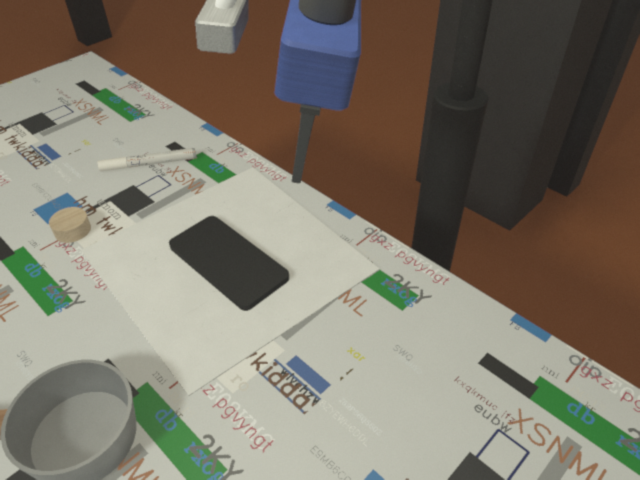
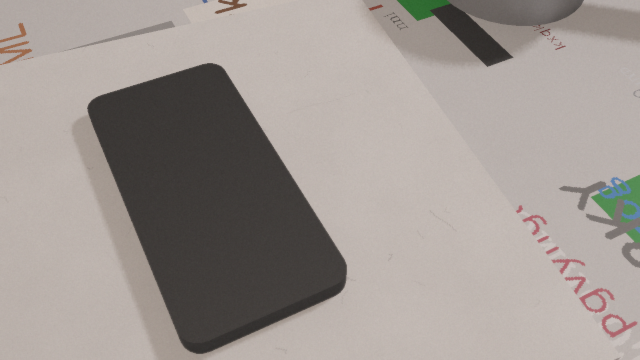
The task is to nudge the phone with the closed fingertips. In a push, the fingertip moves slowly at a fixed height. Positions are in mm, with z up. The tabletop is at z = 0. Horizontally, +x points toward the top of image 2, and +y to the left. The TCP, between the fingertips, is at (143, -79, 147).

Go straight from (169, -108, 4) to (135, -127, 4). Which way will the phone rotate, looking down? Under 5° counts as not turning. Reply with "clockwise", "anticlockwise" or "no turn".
no turn
